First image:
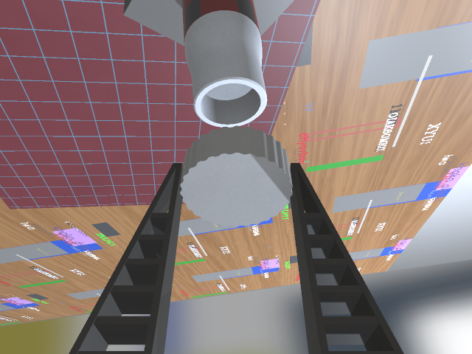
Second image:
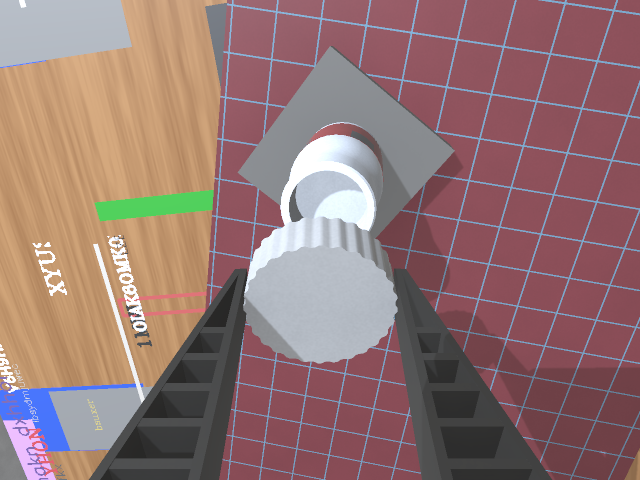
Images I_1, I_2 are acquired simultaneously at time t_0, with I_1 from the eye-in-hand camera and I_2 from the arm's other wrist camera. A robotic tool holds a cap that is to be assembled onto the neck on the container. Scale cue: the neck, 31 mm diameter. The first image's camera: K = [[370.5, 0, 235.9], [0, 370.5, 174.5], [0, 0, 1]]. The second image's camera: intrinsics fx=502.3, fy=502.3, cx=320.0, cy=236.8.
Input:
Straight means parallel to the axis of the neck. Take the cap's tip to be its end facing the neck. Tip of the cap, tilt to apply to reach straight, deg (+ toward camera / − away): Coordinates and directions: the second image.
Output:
-11°
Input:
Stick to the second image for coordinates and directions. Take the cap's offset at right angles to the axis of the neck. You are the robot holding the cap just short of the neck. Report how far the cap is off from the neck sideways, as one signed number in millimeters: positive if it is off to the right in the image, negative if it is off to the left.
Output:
+3.3 mm
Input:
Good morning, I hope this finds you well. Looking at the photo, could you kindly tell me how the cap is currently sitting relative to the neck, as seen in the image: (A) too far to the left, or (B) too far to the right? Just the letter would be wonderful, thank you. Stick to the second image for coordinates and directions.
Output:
B
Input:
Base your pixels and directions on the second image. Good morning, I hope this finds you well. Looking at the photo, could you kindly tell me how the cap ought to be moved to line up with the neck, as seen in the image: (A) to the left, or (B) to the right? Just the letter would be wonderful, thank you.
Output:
A
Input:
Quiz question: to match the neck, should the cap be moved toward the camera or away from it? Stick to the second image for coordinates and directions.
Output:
Toward it
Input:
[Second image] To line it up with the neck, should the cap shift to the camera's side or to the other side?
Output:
the camera's side
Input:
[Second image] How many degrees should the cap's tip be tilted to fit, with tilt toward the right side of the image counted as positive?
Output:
9°
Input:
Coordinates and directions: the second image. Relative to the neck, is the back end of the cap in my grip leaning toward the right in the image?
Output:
Yes
